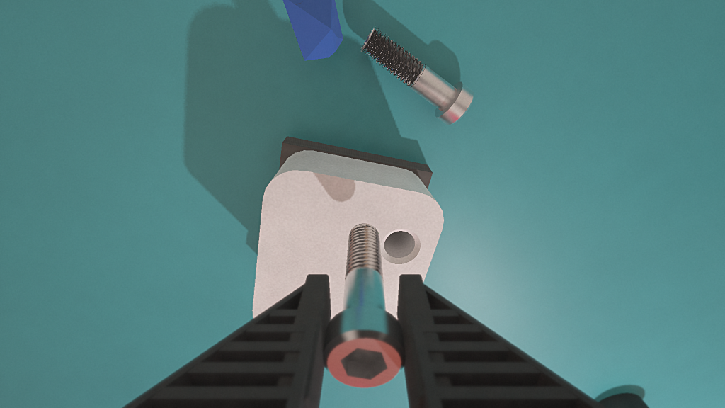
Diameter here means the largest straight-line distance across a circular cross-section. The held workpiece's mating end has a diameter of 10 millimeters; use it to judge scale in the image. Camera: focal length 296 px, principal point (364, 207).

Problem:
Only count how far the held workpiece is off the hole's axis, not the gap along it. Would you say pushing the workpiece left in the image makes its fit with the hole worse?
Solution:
Yes
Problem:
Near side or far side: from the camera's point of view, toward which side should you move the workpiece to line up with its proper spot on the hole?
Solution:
Far side
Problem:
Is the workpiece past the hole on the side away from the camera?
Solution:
No
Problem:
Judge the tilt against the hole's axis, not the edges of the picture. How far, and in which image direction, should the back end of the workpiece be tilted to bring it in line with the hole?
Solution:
4° to the right
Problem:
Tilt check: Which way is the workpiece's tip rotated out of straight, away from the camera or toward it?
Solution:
The tip is rotated 2° toward the camera.
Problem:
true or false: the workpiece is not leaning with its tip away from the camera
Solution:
true
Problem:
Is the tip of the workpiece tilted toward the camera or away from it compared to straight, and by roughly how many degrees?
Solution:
Toward the camera, 2°
